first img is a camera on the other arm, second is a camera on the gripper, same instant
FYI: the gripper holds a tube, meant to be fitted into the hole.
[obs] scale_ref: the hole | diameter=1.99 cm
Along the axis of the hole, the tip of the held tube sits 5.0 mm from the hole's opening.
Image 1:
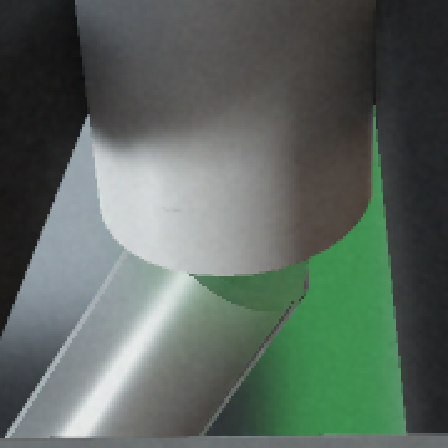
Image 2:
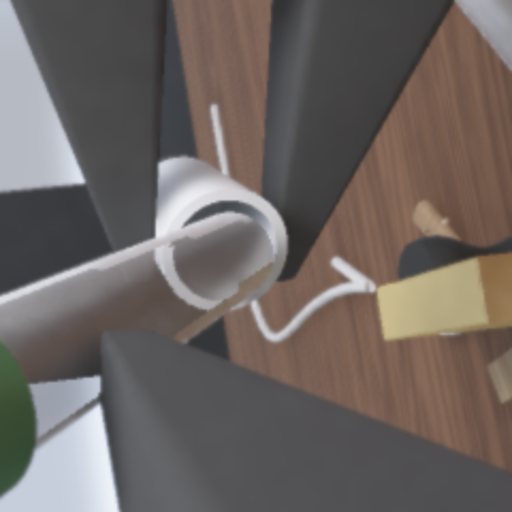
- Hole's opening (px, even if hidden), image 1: (237, 182)
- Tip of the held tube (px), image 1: (239, 233)
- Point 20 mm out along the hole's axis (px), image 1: (246, 353)
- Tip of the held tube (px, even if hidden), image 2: (231, 255)
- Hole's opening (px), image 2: (224, 251)
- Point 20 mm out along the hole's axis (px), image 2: (253, 281)
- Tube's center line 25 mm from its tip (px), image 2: (182, 281)
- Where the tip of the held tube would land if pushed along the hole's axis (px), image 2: (224, 248)
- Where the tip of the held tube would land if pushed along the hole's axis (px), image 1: (237, 187)
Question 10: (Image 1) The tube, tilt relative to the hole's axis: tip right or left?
Right
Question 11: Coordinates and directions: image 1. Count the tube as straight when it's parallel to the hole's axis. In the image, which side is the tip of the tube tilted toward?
Right
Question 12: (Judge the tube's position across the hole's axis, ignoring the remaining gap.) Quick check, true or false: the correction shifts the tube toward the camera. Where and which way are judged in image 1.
False
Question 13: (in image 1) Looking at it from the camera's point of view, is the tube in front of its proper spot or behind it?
front
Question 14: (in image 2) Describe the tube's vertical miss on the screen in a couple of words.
Too far up
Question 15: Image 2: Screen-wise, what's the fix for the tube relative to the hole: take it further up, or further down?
Take it further down on the screen.
